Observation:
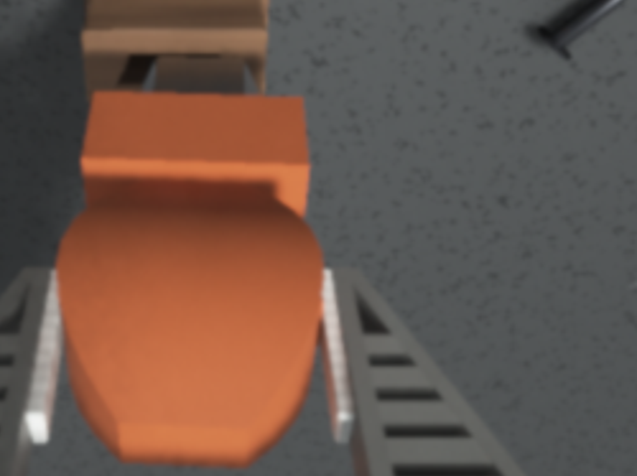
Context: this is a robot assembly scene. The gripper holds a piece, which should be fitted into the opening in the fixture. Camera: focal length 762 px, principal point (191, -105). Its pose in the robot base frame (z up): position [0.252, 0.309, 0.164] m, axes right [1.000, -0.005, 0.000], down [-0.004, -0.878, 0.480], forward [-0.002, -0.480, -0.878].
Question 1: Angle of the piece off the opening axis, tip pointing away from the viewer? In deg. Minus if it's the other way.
0
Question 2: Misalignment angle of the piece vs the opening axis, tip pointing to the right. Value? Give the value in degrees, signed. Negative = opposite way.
2
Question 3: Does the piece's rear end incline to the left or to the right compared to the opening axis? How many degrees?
2 degrees left
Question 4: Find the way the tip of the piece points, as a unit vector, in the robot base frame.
[0.04, 0.00, -1.00]
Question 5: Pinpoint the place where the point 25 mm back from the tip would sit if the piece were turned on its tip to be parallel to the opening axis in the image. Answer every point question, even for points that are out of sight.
(202, 165)
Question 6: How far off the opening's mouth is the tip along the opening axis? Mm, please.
2.7 mm
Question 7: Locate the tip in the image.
(200, 70)
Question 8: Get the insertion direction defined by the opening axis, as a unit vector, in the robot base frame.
[0.00, 0.00, -1.00]
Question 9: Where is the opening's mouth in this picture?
(174, 70)
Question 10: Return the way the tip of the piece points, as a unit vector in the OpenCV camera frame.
[0.04, -0.48, 0.88]
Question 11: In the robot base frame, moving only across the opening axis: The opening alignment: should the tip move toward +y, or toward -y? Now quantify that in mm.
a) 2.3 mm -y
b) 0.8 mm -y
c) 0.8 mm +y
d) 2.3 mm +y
a
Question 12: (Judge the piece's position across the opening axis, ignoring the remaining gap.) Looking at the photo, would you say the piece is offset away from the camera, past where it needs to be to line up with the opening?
No
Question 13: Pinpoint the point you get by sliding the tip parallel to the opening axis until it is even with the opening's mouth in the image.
(200, 61)
